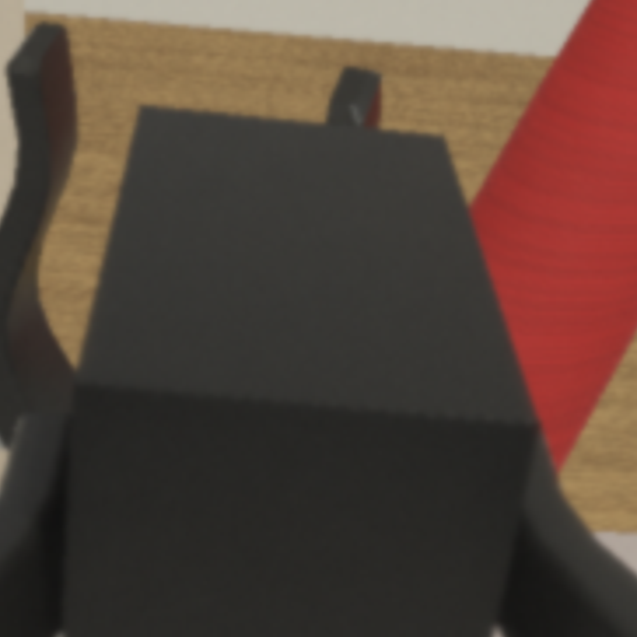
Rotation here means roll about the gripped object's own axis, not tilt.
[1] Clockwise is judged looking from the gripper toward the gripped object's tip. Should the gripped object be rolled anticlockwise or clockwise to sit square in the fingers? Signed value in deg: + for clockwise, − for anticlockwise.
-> -6.1
